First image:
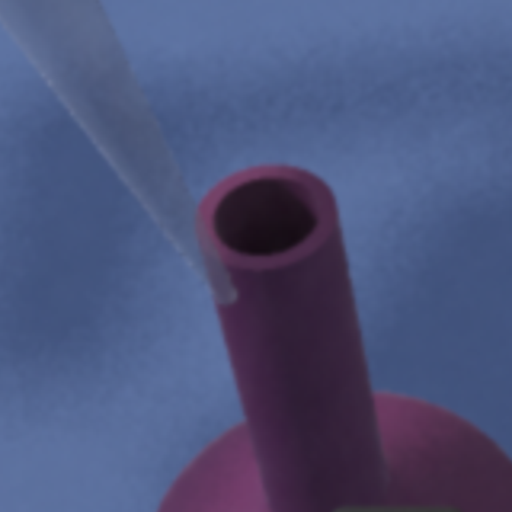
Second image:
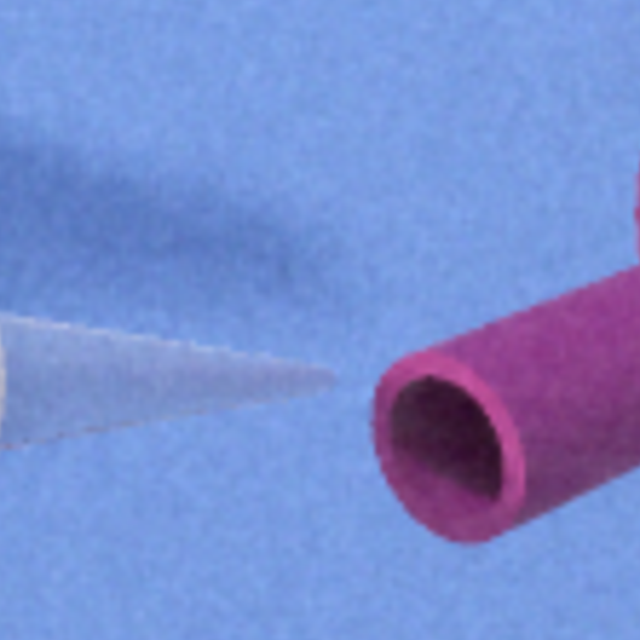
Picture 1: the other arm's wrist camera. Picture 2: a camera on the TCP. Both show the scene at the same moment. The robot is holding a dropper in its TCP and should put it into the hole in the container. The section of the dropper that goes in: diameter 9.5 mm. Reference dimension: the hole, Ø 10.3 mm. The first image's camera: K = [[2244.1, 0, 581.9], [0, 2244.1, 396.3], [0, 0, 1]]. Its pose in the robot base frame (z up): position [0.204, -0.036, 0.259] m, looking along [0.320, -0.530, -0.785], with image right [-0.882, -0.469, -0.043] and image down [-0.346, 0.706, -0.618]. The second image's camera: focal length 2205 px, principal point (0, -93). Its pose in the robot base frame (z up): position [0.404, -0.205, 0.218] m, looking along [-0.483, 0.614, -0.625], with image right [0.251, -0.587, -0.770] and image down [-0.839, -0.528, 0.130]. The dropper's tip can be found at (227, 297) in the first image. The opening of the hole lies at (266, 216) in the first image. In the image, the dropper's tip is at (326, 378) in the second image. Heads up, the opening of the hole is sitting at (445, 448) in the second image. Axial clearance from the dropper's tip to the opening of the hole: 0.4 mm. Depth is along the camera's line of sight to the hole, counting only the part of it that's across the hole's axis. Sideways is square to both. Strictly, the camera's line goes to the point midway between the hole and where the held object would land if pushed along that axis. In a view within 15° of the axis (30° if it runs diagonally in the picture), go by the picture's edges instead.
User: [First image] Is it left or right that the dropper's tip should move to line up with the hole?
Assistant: right
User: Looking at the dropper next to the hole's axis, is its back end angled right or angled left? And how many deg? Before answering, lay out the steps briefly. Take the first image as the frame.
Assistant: Leading end at (227, 297)
30 mm back along its center line: (72, 44)
If it were straight, that would be at (166, 58)
The difference has a component of 89.8 px left
At about 12.25 px/mm, that's 89.8 / 12.25 = 7.3 mm
Its back end leans asin(7.3 / 30) = 14° that way, so its leading end points right
Answer: left, 14 deg
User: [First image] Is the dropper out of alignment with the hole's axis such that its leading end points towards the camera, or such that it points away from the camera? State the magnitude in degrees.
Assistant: towards, 11 deg
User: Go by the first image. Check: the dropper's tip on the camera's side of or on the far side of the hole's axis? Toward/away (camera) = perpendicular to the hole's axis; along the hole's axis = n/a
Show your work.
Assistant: The first image: leading end at (227, 297), hole at (266, 216)
The second image: leading end at (326, 378), hole at (445, 448)
Let g be the gap along the axis, d the offset away from the first image's camera, and s the offset to the right in the first image
s ≈ -5.3 mm
In the first image it looks -6.6 mm out along the axis: 0.69 g + 0.72 d + 0.01 s = -6.6
In the second image it looks 5.7 mm out along the axis: 0.7 g - 0.68 d + 0.21 s = 5.7
Solving: g = 0.5 mm, d = -9.5 mm
Answer: camera's side
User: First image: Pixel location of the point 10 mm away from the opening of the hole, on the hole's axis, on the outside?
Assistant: (249, 141)
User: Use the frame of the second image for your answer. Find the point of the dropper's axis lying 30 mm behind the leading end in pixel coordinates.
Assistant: (61, 380)
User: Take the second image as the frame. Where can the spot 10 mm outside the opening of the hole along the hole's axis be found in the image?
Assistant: (349, 490)
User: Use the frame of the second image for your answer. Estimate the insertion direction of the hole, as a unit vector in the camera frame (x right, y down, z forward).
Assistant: [0.77, -0.13, 0.62]
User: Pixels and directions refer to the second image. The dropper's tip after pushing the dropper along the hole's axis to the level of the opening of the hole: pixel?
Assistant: (330, 377)
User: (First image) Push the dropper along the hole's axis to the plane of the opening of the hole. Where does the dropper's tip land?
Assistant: (228, 300)
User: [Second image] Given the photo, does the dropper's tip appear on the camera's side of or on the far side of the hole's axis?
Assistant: far side
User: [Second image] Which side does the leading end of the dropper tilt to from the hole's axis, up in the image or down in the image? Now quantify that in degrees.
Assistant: down, 11 deg
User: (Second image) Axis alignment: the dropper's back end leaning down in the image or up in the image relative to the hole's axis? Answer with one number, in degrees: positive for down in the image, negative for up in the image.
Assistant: -11
